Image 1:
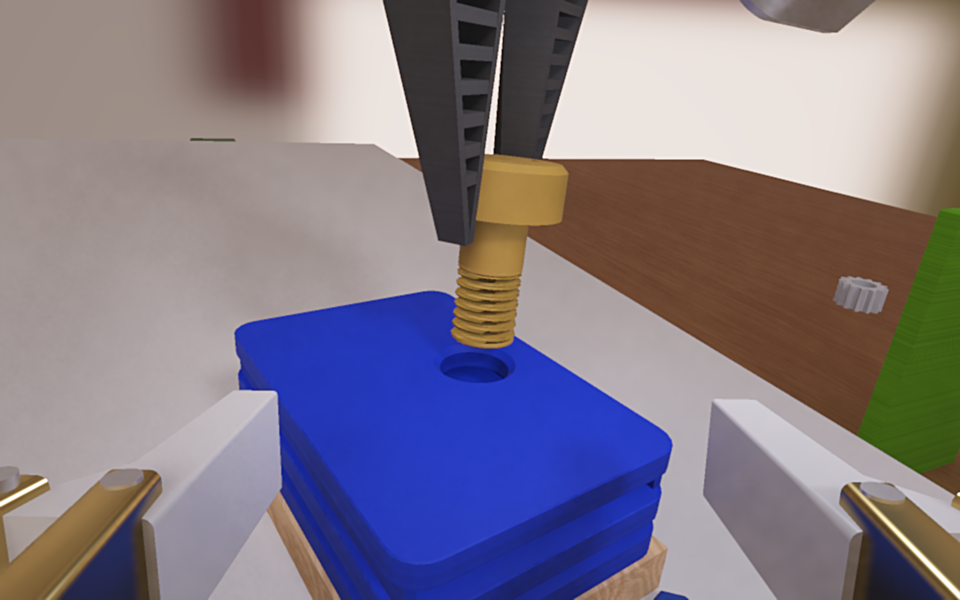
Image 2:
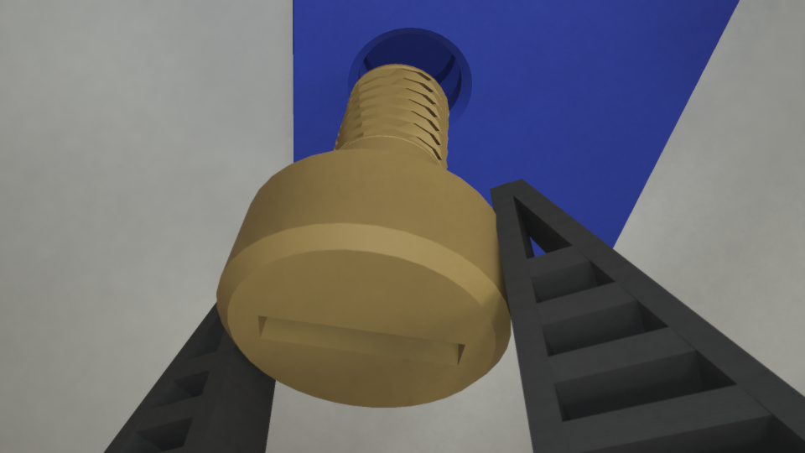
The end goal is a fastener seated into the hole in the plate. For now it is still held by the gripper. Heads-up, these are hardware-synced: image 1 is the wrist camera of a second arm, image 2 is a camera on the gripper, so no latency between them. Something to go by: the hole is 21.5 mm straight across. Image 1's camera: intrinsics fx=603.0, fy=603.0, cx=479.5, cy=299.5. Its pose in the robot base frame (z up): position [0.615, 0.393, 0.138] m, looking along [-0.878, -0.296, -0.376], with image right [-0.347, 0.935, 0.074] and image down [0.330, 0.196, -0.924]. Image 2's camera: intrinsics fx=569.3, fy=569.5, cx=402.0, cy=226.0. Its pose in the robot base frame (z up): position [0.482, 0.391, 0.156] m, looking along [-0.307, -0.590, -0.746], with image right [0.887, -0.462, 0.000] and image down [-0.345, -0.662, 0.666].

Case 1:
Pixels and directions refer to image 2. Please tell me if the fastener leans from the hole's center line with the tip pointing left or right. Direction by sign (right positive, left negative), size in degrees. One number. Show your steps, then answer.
Tip at [398, 107]
50 mm back along its center line: [365, 314]
If it were straight, that would be at [396, 304]
The difference has a component of 32.2 px left
At about 7.62 px/mm, that's 32.2 / 7.62 = 4.2 mm
Its tail end leans asin(4.2 / 50) = 5° that way, so its tip points right
Answer: 5
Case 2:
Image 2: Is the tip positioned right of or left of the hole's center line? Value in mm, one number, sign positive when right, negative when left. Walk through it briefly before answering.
Tip at [398, 107], hole at [409, 88]
Gap along the axis ≈ 7.9 mm
Pushed straight in, it lands at [398, 88]
Its miss has a component of 11.0 px left
Scale that way ≈ 4.86 px/mm
Offset = 11.0 / 4.86 = 2.3 mm
Answer: -2.3
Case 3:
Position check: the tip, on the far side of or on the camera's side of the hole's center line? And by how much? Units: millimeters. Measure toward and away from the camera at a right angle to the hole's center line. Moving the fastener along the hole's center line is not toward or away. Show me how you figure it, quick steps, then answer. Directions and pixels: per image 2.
Image 2: tip at [398, 107], hole at [409, 88]
Image 1: tip at [482, 337], hole at [474, 362]
Let g be the gap along the axis, d the offset away from image 2's camera, and s the offset to the right in image 2
s ≈ -2.3 mm
In image 2 it looks 3.6 mm out along the axis: 0.47 g + 0.88 d + 0.02 s = 3.6
In image 1 it looks 7.6 mm out along the axis: 0.88 g + 0.34 d - 0.33 s = 7.6
Solving: g = 7.8 mm, d = 0.0 mm
Answer: 0.0 mm
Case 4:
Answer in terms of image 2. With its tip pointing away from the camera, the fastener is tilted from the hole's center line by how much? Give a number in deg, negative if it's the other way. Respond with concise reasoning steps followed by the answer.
If it were straight, the fastener would be seen about 30° from end-on
It's seen about 33° from end-on
Its tail end leans 33 - 30 = 3° away from the camera, so its tip points towards the camera
Answer: -3
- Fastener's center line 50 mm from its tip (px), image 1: [500, 174]
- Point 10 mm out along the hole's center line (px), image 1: [477, 333]
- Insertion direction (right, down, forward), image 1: [-0.07, 0.92, 0.38]
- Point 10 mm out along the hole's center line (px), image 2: [410, 113]
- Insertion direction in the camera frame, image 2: [0.00, -0.67, 0.75]
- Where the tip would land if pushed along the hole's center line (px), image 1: [480, 360]
